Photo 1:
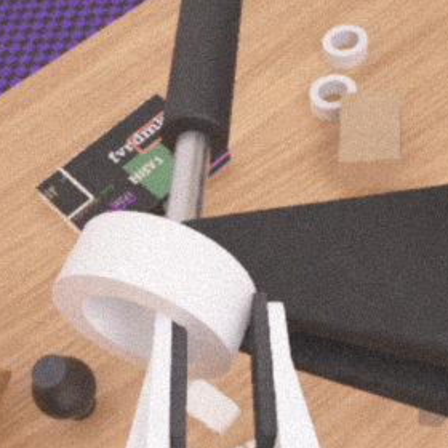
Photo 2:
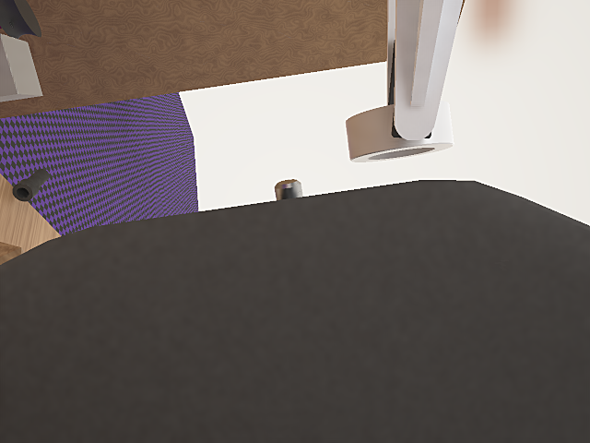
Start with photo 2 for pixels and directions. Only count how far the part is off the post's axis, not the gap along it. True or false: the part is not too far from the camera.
True

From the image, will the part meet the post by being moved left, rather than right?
Yes

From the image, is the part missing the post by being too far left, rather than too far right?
No

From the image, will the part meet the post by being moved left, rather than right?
Yes

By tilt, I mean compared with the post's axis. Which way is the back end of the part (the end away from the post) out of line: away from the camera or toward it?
Away from the camera
